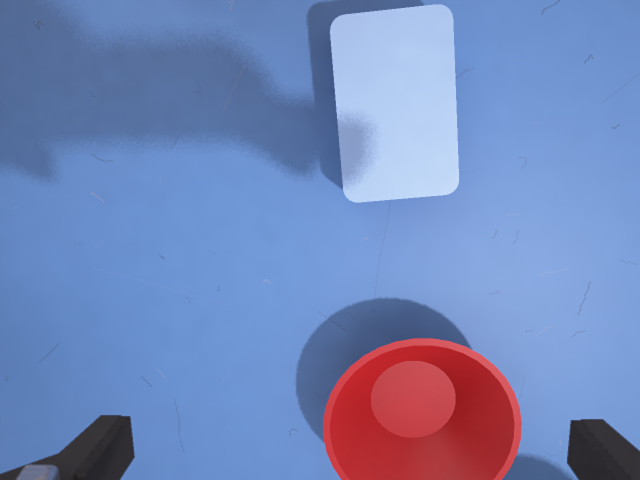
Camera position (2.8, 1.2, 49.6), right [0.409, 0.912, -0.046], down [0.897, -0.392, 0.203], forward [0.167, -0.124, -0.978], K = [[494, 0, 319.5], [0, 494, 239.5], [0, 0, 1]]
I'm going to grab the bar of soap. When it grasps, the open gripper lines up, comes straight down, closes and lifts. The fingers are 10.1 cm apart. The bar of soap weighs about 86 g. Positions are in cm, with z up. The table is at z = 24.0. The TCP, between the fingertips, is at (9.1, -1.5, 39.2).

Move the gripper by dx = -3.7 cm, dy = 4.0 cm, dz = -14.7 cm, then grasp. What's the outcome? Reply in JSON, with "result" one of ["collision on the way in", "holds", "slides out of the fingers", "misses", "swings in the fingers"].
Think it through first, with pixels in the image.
Open fingertips: (288, 176) and (491, 173)
Their height above the table: 0.5 cm
Way in: clear.
The fingers overlap it by 1.9 cm from their tips.
Width at the pads: 5.3 cm
Once gripped, the pads press on it head-on.
Weight: about 86 g
Center of mass: (393, 109), 3.2 cm horizontally from the middle of where it's gripped
The pads can hold that.
Answer: {"result": "holds"}
